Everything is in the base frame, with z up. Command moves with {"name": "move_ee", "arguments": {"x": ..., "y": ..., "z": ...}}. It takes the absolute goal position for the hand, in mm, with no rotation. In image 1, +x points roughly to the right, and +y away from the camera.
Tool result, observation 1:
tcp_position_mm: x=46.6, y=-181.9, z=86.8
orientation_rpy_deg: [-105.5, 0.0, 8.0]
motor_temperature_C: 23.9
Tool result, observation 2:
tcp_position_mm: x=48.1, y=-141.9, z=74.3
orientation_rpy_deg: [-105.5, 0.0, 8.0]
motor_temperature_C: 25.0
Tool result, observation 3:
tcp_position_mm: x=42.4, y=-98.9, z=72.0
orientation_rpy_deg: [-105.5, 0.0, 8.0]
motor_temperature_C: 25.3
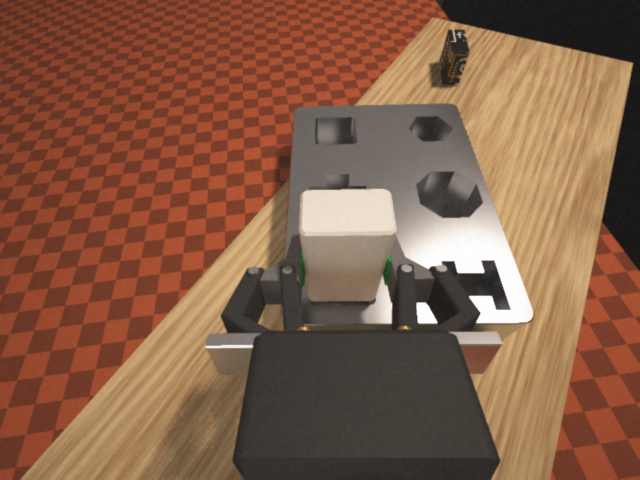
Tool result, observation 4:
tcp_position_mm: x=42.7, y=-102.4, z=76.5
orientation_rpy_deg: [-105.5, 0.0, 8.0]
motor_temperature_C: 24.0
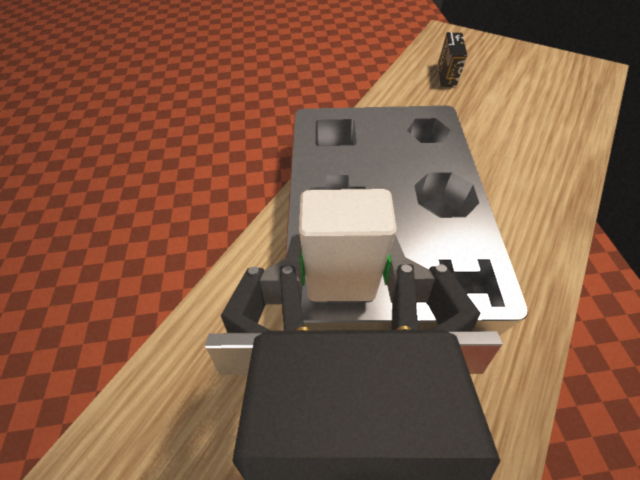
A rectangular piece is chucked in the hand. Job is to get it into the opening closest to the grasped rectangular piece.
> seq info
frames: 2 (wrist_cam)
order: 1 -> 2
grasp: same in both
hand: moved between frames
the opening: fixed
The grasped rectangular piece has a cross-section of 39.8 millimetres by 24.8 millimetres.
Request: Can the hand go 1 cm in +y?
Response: {"name": "move_ee", "arguments": {"x": 42.7, "y": -92.4, "z": 76.5}}
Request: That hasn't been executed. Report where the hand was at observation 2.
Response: x=48.1, y=-141.9, z=74.3
